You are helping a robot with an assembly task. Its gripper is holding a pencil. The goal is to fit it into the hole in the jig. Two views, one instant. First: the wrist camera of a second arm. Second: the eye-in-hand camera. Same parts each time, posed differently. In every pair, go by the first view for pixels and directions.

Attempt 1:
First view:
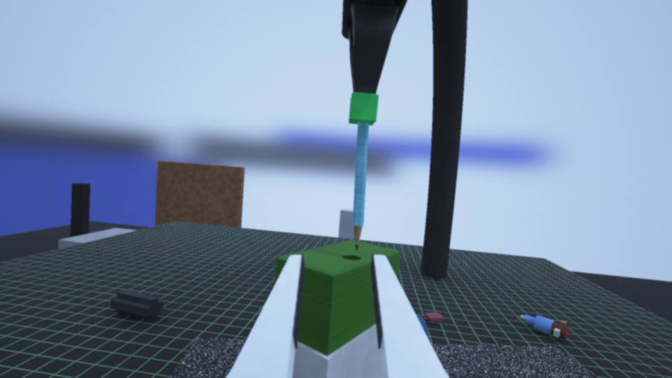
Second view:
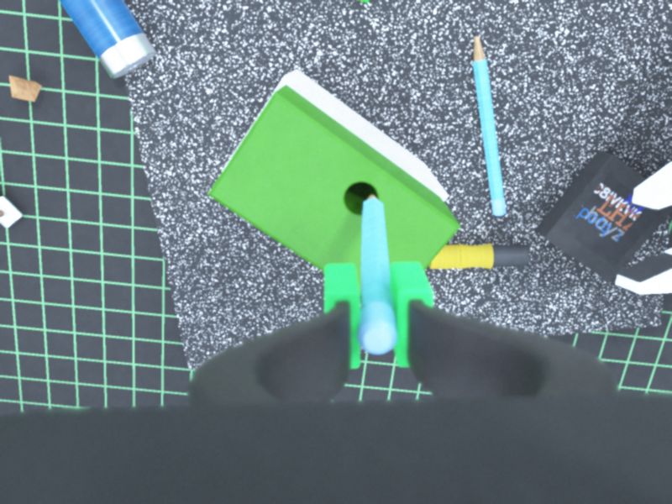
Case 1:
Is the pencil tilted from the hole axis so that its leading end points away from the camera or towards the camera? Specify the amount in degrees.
towards, 2°

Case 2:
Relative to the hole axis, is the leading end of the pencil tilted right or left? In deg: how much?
right, 2°
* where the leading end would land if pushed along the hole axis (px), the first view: [356, 258]
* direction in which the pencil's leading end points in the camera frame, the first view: [-0.05, 1.00, 0.02]

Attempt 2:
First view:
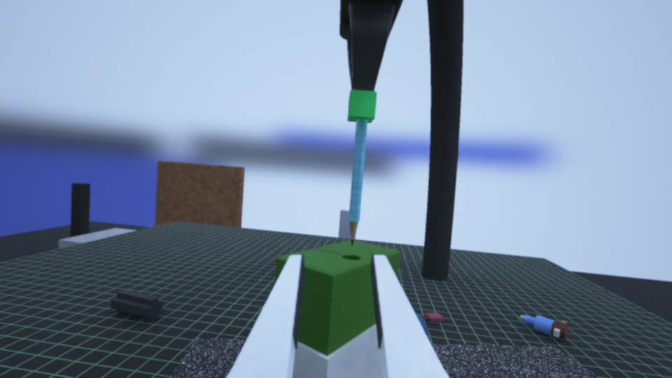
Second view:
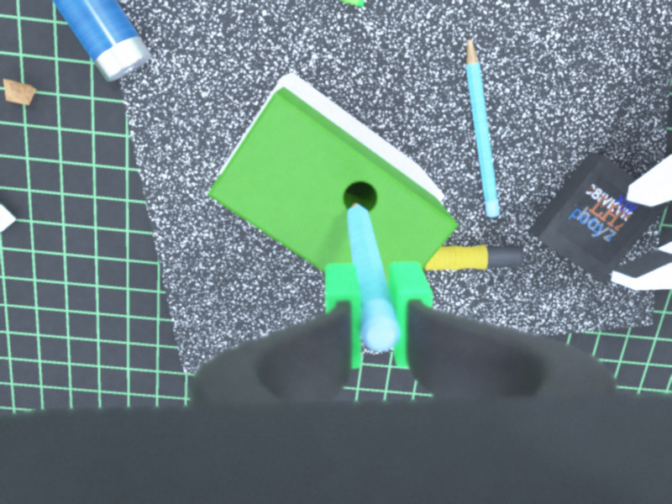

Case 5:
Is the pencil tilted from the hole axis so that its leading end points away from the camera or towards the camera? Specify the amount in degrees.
0°

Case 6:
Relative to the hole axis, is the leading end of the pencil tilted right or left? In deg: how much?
0°
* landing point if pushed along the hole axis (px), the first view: [351, 256]
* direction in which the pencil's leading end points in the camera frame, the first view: [-0.08, 1.00, 0.06]

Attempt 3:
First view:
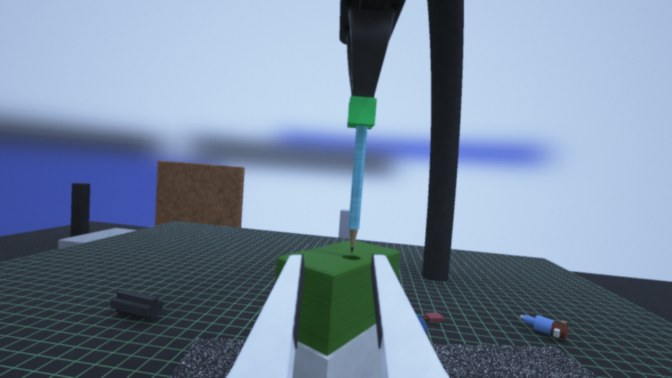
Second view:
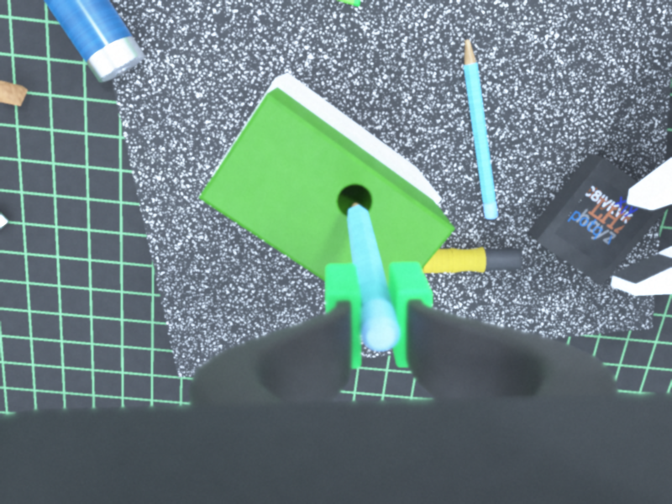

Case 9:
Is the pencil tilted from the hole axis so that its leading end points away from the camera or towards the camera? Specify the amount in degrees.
0°

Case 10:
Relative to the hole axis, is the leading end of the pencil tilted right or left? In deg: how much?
0°
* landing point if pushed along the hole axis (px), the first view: [351, 257]
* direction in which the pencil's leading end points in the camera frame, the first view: [-0.08, 1.00, 0.06]
